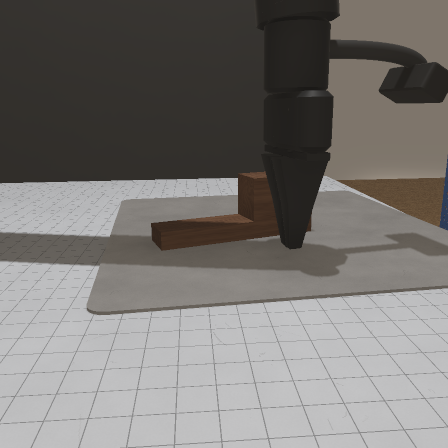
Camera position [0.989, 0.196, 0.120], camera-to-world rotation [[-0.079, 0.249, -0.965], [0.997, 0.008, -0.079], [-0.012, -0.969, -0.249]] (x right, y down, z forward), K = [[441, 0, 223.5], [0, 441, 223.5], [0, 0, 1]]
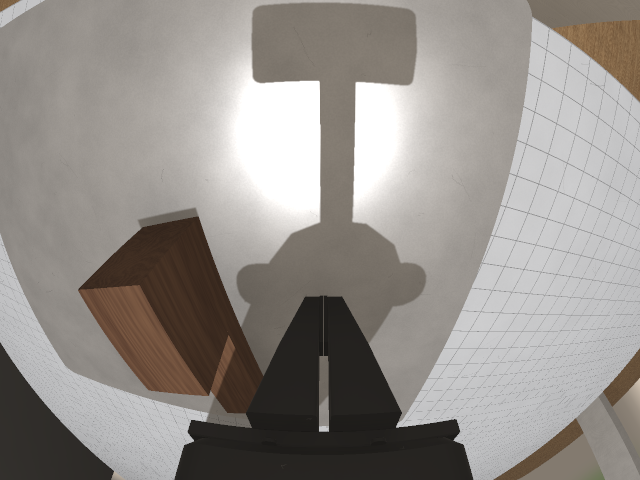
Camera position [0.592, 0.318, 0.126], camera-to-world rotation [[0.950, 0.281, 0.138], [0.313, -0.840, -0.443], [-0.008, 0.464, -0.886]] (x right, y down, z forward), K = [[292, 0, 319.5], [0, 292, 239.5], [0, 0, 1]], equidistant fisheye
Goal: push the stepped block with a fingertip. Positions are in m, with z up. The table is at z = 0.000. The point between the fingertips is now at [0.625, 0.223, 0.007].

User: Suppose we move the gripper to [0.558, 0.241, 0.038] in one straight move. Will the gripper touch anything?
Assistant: Yes

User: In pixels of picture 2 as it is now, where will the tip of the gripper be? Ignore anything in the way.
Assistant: [179, 275]
